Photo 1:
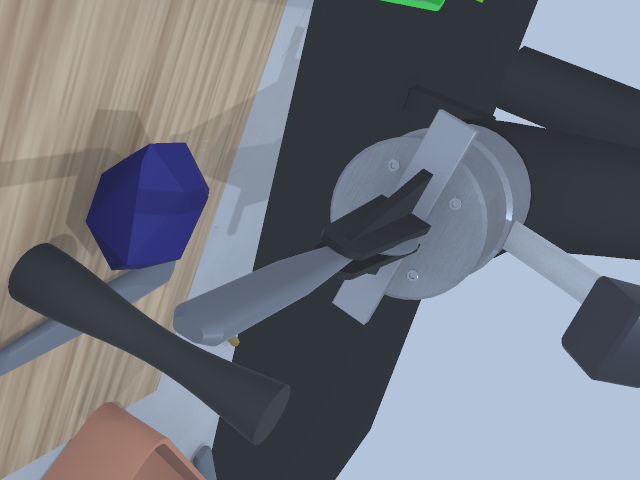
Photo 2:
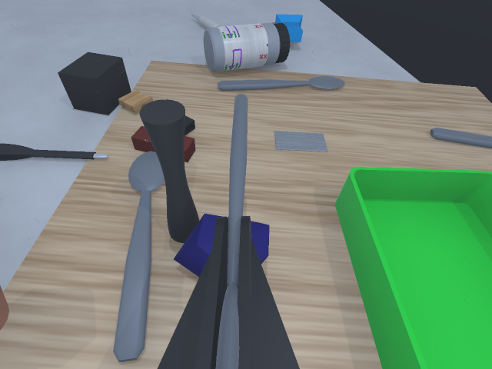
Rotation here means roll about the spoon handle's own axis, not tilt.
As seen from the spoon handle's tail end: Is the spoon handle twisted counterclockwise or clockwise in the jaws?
clockwise

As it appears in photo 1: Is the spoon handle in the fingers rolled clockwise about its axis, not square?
no

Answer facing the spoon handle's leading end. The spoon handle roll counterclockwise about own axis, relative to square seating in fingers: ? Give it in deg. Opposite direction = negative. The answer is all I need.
7

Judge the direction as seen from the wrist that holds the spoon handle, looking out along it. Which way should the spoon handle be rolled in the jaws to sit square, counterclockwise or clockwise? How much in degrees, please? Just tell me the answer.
counterclockwise, 7°
